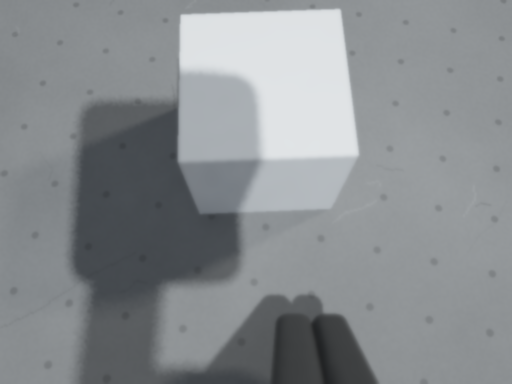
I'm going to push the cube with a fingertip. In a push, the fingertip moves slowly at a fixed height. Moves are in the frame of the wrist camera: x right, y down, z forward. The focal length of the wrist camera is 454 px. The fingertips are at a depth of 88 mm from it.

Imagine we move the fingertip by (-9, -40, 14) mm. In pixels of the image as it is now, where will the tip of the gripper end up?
(262, 148)

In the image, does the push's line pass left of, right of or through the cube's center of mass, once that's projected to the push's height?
Through it

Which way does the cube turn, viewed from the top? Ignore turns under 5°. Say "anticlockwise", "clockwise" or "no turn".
no turn
